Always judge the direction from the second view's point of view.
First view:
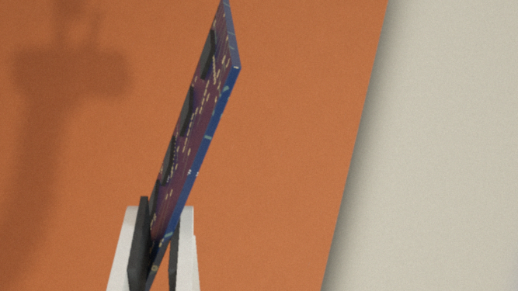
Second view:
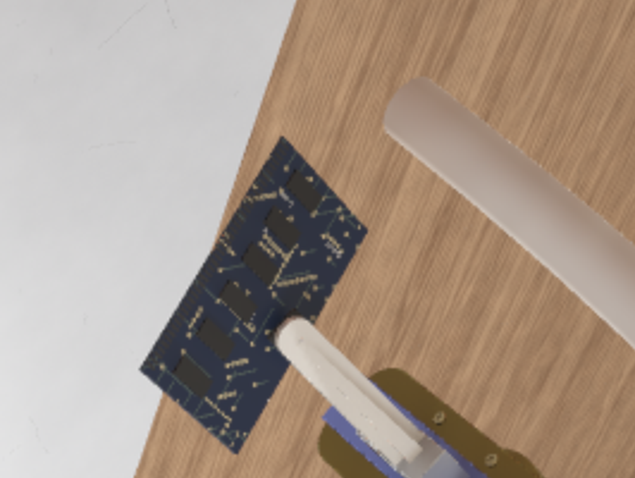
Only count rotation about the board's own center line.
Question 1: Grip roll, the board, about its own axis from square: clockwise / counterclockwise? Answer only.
Counterclockwise
